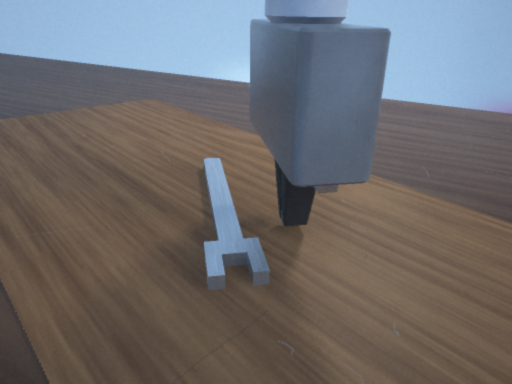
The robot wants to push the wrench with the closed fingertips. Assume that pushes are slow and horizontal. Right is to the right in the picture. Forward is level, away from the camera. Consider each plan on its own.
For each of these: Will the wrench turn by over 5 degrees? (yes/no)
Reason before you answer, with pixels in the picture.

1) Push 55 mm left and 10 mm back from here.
Center of mass: [223, 210]
Path: [292, 220] to [200, 227]
Looking along the push, its line passes 21 mm left of the center of mass.
Pushing on the left turns it clockwise.
Answer: yes

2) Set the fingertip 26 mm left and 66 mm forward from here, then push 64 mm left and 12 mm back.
Center of mass: [223, 210]
Path: [251, 178] to [164, 183]
Looking along the push, its line passes 50 mm right of the center of mass.
Pushing on the right turns it counterclockwise.
Answer: yes

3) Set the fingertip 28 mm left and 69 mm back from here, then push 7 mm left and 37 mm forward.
Center of mass: [223, 210]
Path: [243, 294] to [232, 249]
The line of the push goes through the center of mass.
That leaves almost no lever to turn it.
Answer: no

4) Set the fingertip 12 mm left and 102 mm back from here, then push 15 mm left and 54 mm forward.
Center of mass: [223, 210]
Path: [283, 350] to [247, 265]
The line of the push goes through the center of mass.
That leaves almost no lever to turn it.
Answer: no

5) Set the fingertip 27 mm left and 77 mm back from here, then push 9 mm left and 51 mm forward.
Center of mass: [223, 210]
Path: [245, 304] to [230, 241]
The line of the push goes through the center of mass.
That leaves almost no lever to turn it.
Answer: no
